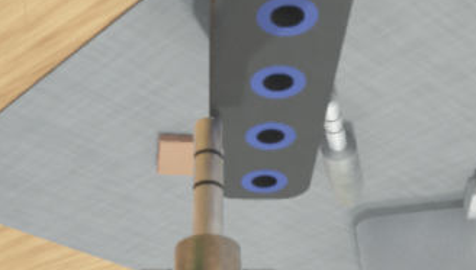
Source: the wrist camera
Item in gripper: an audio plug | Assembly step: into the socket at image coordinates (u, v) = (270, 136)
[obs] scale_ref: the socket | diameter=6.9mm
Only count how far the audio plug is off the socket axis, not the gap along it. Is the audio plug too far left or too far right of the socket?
left
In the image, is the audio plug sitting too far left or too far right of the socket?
Left
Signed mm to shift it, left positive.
-14 mm
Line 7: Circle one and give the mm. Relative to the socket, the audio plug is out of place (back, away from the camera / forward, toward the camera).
Forward, toward the camera, 9 mm
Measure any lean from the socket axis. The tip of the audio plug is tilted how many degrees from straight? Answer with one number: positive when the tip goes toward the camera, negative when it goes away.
-3°
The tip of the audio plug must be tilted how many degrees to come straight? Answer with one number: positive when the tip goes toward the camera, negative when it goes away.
+3°
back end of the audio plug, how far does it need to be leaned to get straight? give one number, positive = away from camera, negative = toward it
+3°
